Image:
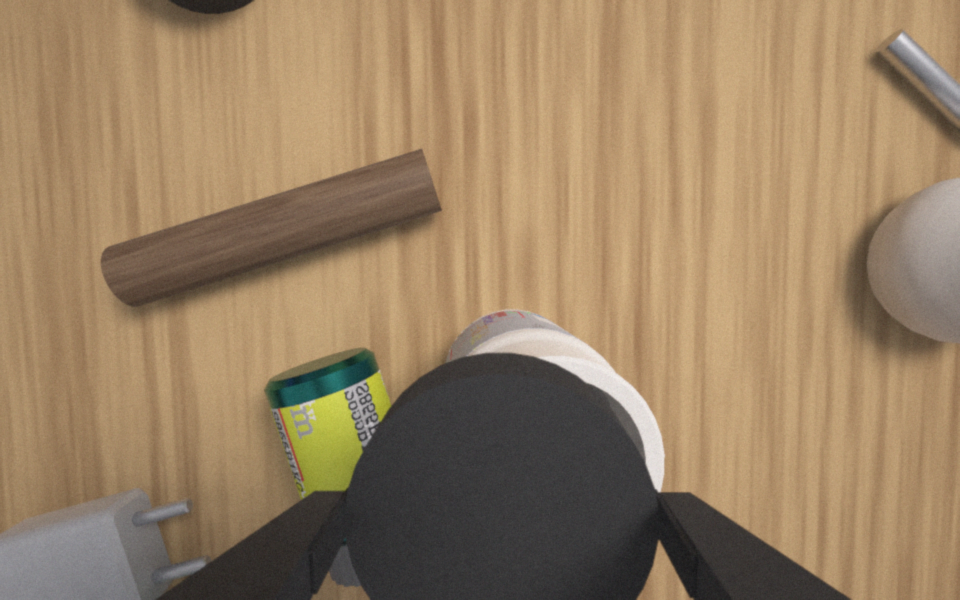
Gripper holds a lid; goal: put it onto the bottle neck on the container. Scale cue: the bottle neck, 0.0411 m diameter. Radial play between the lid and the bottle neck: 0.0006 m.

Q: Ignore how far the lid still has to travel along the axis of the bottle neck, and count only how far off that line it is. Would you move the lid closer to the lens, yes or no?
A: No
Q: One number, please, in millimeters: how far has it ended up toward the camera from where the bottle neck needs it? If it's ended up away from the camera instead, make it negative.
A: +3.3 mm
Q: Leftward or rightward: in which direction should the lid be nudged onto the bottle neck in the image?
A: Rightward
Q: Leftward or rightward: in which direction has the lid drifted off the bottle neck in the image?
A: Leftward
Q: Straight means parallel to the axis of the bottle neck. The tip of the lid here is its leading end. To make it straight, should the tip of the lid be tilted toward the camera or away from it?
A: The tip should be tilted 2° away from the camera.
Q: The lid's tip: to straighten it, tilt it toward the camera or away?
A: Away, by 2°.
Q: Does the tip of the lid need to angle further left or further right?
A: Further left
